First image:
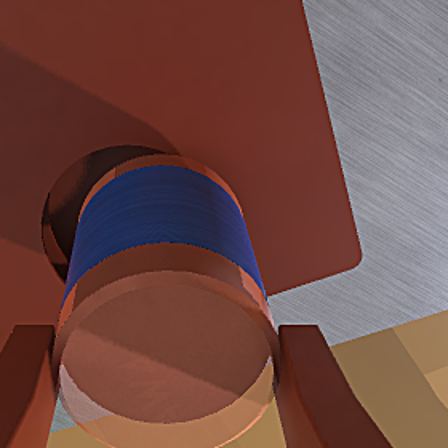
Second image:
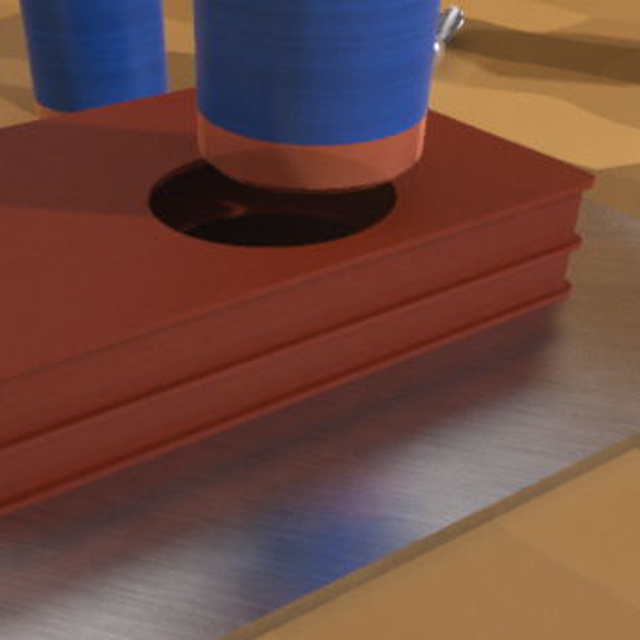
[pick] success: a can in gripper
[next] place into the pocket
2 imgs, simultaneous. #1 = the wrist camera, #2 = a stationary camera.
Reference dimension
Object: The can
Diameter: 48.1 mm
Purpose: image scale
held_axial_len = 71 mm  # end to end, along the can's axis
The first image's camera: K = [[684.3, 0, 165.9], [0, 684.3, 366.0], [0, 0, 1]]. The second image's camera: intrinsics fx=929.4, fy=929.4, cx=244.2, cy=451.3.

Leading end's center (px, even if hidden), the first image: (161,234)
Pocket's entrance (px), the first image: (130,235)
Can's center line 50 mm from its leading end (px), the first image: (164,325)
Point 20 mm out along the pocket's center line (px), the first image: (128,263)
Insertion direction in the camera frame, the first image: [-0.01, -0.55, 0.83]
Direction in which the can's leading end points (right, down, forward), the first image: [-0.02, -0.58, 0.81]
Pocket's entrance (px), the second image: (271,193)
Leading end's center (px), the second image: (309,150)
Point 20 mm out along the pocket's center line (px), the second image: (271,99)
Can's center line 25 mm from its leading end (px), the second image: (314,28)
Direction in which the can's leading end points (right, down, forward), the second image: [0.00, 0.77, 0.64]
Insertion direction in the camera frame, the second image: [0.02, 0.79, 0.61]
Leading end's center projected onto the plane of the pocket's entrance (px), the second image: (308,183)
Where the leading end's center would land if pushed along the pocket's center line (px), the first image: (160,224)
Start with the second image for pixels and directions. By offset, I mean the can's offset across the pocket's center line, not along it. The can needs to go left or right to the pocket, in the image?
Left
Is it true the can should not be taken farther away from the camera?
Yes
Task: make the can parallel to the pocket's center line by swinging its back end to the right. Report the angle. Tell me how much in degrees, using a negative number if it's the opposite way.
-1
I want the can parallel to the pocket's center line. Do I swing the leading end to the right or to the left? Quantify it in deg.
Right, 1°
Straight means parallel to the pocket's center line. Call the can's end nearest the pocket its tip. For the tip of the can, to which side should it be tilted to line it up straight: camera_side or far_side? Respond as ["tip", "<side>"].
["tip", "camera_side"]
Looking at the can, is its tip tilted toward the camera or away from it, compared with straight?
away
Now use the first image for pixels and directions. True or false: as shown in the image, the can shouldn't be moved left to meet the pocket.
False
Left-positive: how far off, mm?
-8.9 mm
